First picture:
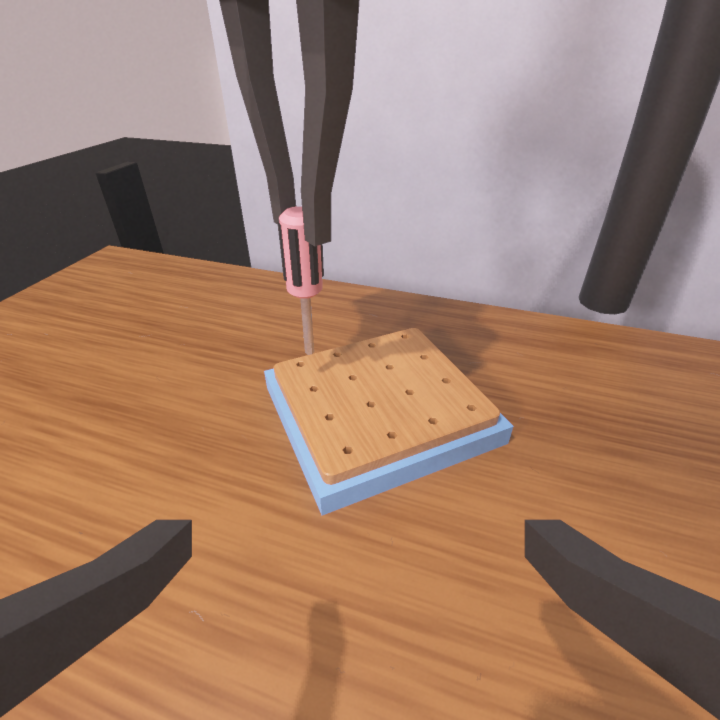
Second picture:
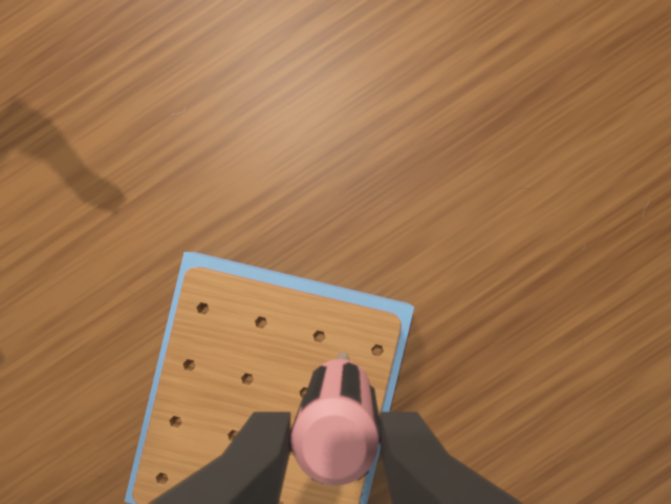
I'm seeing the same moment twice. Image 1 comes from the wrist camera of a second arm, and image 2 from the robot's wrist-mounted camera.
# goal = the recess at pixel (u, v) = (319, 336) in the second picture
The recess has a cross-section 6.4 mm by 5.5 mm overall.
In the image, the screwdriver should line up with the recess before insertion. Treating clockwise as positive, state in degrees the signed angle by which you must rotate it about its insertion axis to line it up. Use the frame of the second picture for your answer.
+13°
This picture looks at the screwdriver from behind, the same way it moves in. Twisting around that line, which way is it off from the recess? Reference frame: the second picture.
Counterclockwise.
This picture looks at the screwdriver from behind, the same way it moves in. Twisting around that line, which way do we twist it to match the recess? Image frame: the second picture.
Clockwise.
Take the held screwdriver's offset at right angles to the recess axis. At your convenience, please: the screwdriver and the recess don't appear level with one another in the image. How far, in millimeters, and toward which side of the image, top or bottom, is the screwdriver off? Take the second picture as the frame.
Toward the bottom, 6 mm
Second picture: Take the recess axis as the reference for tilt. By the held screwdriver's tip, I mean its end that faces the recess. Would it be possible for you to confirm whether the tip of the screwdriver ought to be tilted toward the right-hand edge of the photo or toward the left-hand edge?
It ought to be tilted toward the left-hand edge.
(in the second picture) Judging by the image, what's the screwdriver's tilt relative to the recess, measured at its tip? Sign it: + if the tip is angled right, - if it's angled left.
2°
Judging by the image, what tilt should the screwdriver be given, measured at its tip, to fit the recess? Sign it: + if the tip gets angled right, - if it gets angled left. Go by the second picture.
-2°
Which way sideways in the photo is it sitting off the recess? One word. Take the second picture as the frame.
right
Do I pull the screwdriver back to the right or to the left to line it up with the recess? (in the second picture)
left
